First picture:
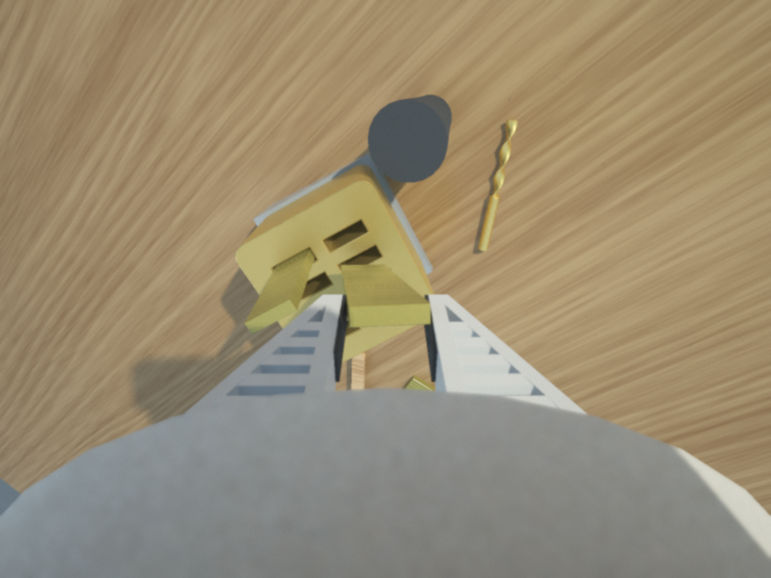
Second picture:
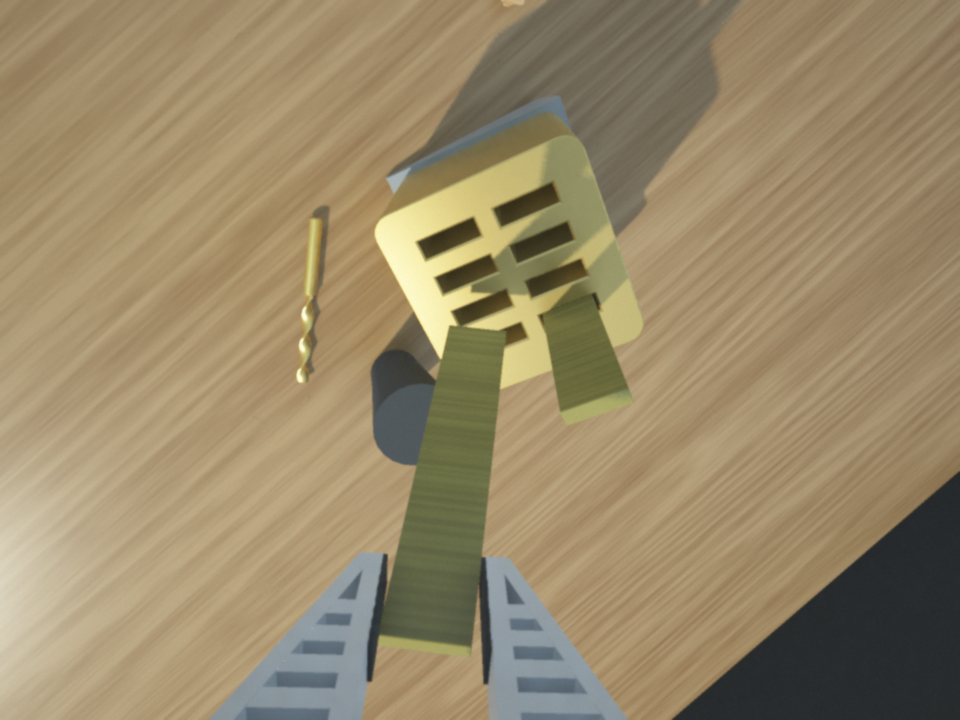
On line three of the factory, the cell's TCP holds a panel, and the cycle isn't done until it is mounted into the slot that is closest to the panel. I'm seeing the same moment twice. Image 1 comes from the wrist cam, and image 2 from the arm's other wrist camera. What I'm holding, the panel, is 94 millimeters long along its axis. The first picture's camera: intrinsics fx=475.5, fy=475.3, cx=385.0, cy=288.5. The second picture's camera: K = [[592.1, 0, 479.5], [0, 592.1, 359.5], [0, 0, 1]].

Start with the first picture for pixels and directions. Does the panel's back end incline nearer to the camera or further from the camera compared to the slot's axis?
nearer

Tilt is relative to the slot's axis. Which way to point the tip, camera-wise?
Toward the camera.

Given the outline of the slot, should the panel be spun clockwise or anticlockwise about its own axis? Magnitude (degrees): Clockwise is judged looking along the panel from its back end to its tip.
28° anticlockwise

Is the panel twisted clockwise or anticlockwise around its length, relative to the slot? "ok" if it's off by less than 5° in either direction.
clockwise

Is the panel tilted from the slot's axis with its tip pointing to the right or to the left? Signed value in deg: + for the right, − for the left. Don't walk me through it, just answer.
-3

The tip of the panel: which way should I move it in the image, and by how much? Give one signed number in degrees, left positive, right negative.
-3°

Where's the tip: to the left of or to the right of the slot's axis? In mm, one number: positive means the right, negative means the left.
1

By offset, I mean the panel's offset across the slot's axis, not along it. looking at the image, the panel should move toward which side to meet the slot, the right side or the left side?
the left side

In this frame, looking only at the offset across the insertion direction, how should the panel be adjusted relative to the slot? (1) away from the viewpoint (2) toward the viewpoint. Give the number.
1
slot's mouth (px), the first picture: (359, 261)
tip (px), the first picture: (362, 270)
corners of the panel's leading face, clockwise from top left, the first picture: (341, 265), (384, 264), (384, 275), (341, 276)
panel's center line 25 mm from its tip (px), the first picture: (367, 277)
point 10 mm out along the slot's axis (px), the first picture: (359, 268)
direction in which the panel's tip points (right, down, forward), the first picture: [-0.11, -0.14, 0.98]
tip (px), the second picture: (477, 333)
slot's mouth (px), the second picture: (482, 309)
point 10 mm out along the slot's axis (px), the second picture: (482, 321)
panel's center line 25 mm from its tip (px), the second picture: (467, 389)
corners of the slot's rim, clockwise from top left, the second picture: (452, 311), (505, 289), (513, 306), (460, 327)
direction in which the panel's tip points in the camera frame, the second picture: [0.10, -0.65, 0.75]
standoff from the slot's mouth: 16 mm
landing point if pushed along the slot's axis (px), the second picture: (478, 312)
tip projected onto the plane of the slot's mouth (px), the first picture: (362, 258)
